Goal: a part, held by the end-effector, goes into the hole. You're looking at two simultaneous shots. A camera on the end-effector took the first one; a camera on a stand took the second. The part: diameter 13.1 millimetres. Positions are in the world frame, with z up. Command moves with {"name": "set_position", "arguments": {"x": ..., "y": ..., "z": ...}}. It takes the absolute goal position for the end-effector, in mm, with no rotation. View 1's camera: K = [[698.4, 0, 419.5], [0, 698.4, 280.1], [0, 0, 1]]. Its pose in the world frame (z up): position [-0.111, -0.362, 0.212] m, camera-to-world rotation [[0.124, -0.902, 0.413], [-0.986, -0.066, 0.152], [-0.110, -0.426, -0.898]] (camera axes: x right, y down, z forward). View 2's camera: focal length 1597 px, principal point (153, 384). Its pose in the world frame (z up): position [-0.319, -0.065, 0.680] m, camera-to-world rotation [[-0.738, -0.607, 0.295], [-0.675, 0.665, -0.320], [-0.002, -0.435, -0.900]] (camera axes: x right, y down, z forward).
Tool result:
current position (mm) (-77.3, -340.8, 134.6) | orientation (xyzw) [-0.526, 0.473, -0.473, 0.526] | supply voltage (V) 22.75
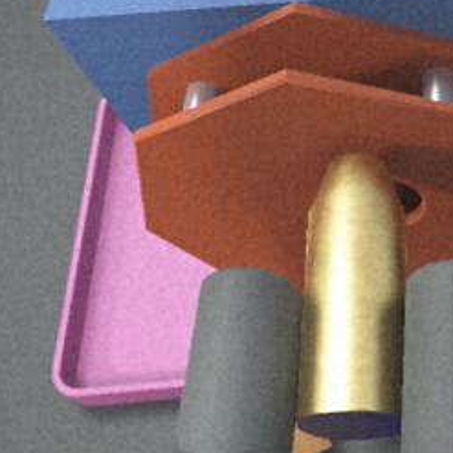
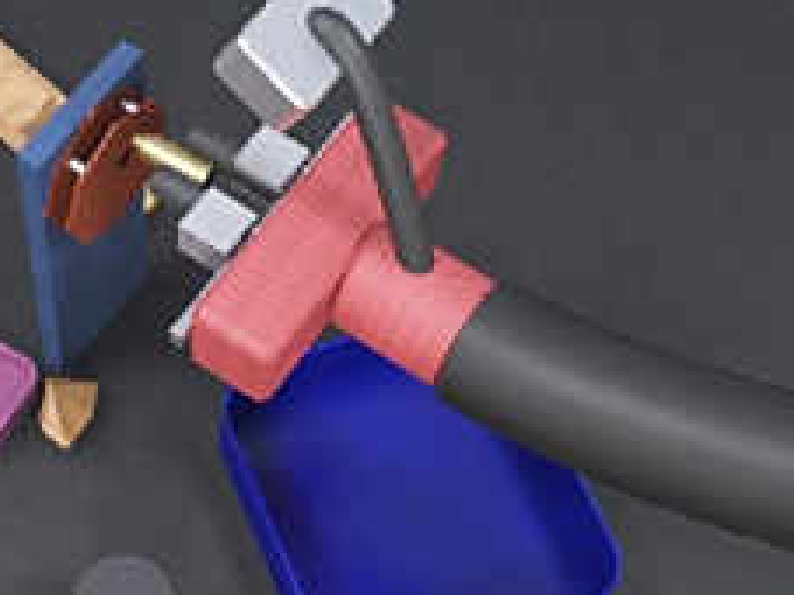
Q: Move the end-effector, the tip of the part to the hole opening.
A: {"name": "set_position", "arguments": {"x": -73.7, "y": -340.7, "z": 119.5}}
